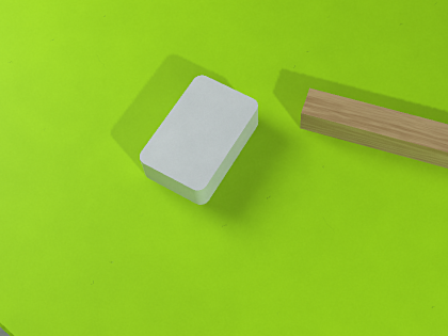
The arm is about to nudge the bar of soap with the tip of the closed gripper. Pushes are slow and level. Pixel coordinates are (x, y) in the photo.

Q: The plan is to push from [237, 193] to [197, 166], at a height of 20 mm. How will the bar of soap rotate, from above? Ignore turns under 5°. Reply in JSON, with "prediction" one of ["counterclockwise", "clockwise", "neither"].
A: {"prediction": "clockwise"}
